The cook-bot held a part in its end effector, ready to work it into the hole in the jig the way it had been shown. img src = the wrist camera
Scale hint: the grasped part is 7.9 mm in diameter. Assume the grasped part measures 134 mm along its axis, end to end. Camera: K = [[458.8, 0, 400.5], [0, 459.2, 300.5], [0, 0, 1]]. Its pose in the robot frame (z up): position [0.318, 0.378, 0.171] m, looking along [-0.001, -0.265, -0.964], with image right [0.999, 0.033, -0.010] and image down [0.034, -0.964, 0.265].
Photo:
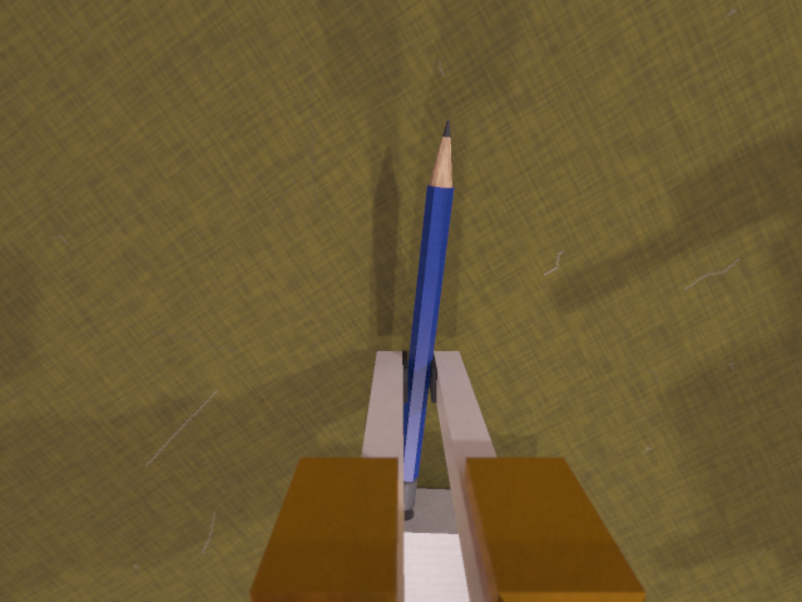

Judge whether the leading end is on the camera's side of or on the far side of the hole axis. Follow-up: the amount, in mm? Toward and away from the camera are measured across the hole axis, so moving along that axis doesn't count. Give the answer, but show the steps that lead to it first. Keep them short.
Leading end at [403, 504], hole at [403, 513]
Gap along the axis ≈ 4.0 mm
Pushed straight in, it lands at [403, 513]
Its miss has a component of 0.2 px towards the camera
Scale that way ≈ 1.9 px/mm
Offset = 0.2 / 1.9 = 0.1 mm
Answer: Camera's side, 0.1 mm
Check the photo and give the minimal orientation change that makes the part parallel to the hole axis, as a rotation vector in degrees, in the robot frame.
[-3, 0, 3]
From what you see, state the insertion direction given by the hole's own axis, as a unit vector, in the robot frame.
[0.00, -1.00, 0.00]
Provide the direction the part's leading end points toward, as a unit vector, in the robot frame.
[-0.06, -1.00, -0.06]
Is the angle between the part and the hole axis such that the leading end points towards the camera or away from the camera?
Away
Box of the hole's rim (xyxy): [392, 505, 414, 521]
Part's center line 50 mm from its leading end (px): [417, 385]
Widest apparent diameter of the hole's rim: 22 px
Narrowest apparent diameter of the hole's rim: 16 px
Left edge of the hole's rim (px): [392, 512]
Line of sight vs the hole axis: 50°
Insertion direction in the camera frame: [-0.03, 0.96, 0.27]
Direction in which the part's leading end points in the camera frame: [-0.09, 0.94, 0.32]
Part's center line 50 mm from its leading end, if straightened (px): [408, 381]
